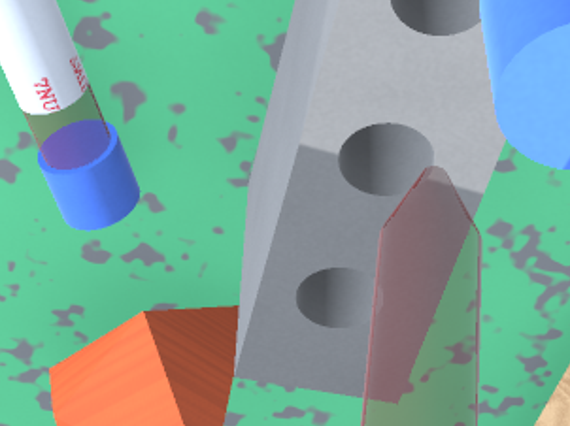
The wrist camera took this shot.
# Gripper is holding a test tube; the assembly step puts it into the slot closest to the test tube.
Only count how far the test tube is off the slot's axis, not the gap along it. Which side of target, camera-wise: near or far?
Near.

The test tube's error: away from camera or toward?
Toward the camera.

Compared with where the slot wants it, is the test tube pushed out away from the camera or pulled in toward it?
Pulled in

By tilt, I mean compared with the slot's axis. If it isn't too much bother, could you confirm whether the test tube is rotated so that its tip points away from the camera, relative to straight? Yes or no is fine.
No

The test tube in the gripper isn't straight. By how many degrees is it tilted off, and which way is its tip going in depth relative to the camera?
5°, tip toward the camera

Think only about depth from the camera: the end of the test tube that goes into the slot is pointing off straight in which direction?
Toward the camera

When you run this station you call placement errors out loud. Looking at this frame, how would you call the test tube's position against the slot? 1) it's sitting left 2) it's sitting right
2

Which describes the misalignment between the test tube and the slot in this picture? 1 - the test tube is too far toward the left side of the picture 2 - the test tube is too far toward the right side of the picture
2

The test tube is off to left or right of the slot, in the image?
Right

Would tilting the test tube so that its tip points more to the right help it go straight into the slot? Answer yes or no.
no

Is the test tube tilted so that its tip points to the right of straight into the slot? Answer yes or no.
yes
